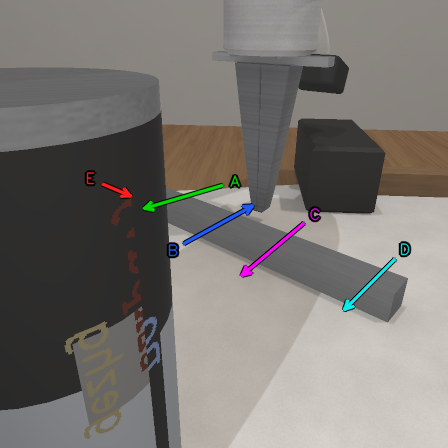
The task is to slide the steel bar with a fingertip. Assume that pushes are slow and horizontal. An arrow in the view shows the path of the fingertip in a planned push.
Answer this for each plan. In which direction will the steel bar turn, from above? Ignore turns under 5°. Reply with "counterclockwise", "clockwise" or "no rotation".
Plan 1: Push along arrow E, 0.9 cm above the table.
no rotation
